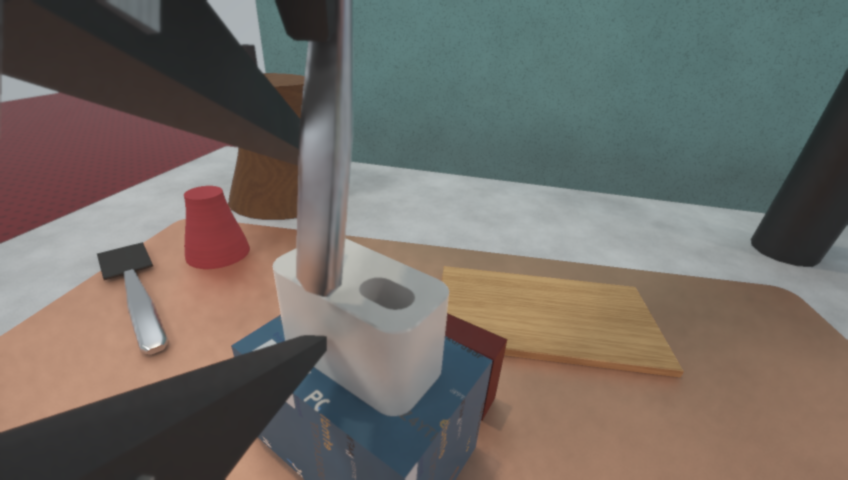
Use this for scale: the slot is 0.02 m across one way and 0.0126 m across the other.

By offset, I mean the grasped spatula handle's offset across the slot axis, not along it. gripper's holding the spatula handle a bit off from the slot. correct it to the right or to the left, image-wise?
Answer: to the right
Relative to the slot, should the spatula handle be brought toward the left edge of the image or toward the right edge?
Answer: It should be brought toward the right edge.
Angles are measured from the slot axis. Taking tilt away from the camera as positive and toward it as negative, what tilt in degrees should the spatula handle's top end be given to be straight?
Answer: -6°
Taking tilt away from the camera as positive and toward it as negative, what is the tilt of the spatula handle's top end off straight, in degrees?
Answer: +6°
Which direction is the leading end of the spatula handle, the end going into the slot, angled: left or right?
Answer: left
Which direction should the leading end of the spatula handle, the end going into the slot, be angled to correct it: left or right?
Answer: right
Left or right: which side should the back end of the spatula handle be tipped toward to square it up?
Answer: Left
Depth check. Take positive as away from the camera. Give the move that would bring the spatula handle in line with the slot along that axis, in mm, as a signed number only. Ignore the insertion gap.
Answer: +5.7
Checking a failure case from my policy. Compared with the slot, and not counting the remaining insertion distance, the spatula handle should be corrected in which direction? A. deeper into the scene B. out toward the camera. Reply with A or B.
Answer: A
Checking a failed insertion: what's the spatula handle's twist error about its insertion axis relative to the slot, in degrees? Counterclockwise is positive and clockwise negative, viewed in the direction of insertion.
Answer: 15°
